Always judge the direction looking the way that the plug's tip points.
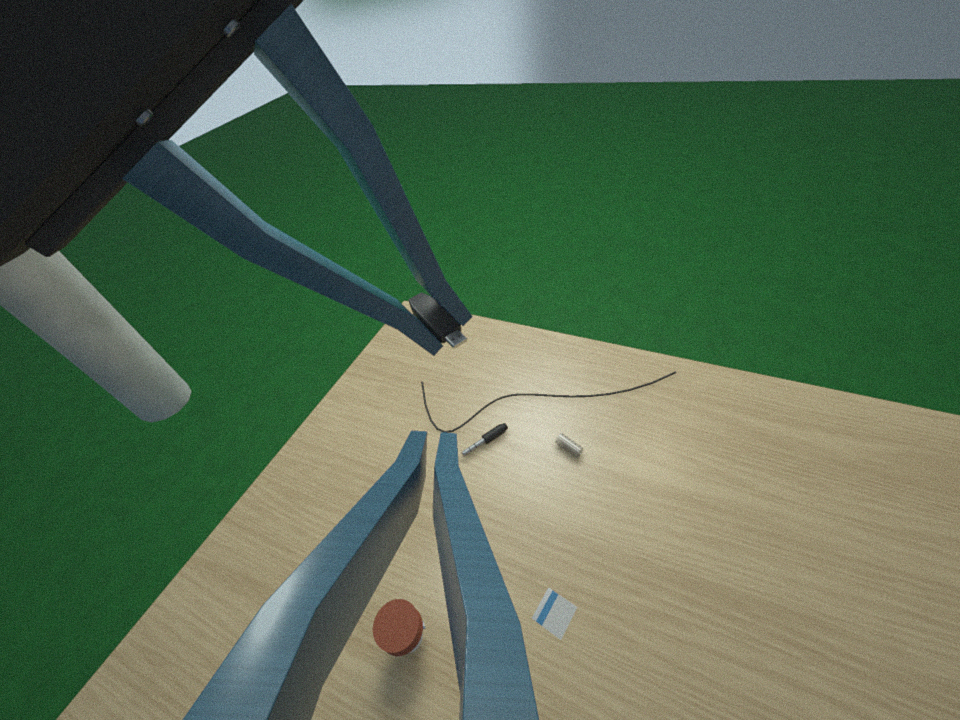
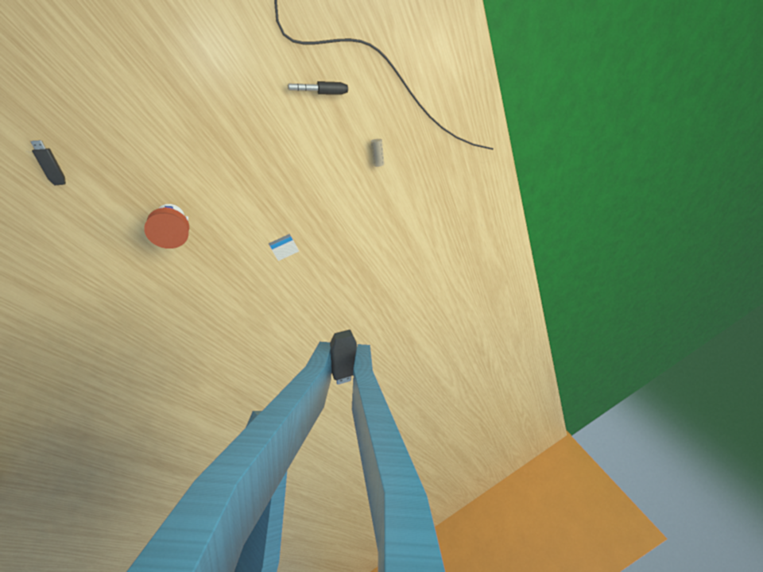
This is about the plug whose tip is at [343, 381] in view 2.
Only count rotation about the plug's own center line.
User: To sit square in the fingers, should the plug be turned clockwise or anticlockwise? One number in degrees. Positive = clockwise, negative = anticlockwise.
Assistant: 24
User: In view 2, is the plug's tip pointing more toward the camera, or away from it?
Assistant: away
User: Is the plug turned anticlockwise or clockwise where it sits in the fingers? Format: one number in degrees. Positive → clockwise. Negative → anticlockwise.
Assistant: -24
